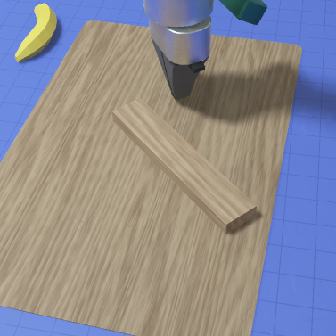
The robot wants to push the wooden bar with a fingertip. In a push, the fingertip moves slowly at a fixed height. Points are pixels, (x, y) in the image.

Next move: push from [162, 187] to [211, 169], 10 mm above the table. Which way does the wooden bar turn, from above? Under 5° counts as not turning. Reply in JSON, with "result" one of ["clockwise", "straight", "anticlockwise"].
{"result": "anticlockwise"}
